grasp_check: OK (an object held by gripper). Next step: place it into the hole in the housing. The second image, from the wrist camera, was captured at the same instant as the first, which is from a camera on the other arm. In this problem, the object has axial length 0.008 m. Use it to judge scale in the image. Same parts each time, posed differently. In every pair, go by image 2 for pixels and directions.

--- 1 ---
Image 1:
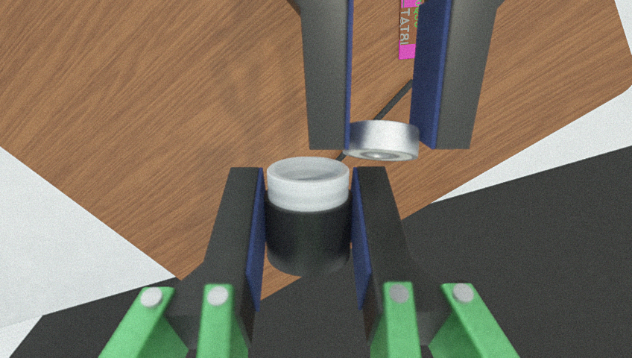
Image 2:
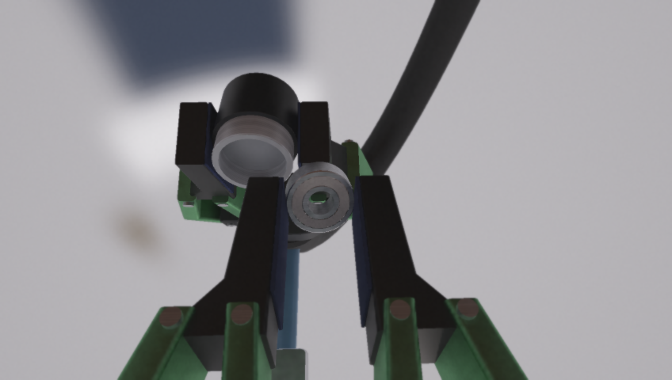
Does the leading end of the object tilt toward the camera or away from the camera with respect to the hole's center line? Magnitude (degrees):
Away, 26°
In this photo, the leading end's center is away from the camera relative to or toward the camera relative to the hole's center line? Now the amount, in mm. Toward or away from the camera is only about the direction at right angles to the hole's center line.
Away, 4.8 mm
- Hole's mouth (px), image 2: [253, 164]

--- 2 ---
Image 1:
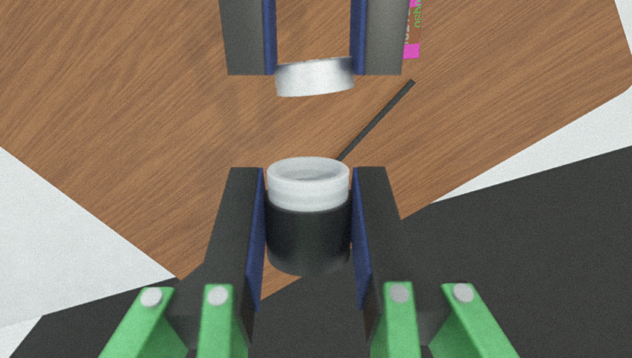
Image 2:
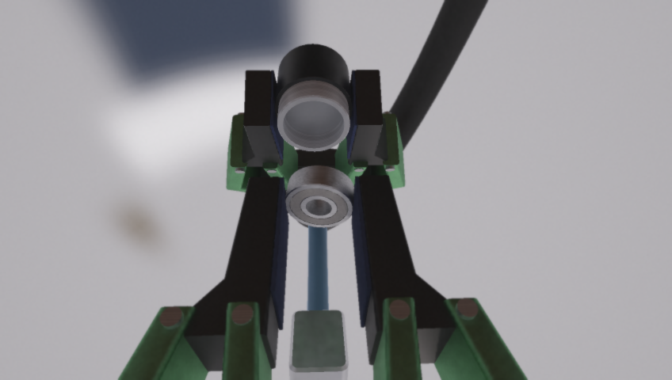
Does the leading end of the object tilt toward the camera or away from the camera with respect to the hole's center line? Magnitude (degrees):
Away, 1°
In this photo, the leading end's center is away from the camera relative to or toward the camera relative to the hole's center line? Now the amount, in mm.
Away, 5.5 mm
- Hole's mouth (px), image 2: [313, 126]

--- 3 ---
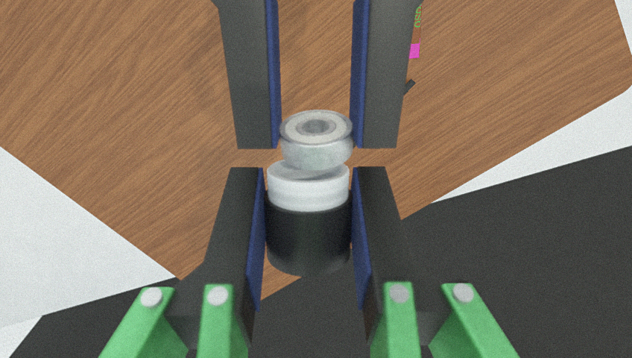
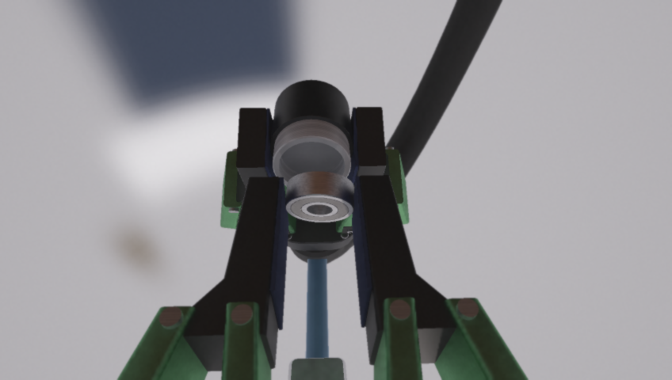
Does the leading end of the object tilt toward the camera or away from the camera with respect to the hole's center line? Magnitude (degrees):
Toward, 17°
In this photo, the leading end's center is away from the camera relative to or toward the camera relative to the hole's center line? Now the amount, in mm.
Away, 2.4 mm
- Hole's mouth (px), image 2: [312, 167]

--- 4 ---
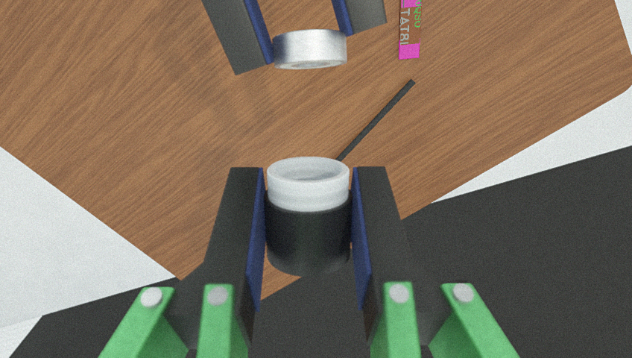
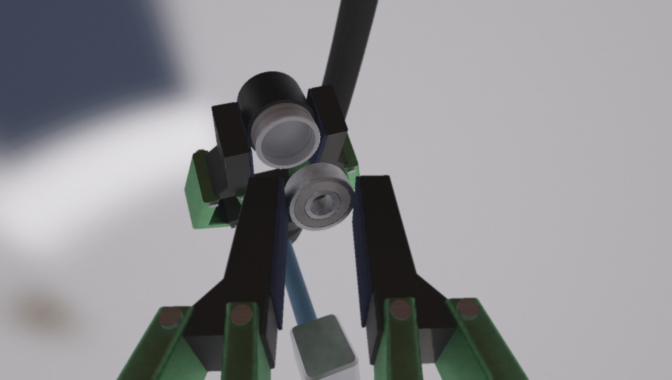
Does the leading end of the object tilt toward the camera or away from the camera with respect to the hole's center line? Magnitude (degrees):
Away, 10°
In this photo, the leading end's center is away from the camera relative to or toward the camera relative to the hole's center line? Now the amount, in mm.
Toward, 4.3 mm
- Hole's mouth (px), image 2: [289, 144]
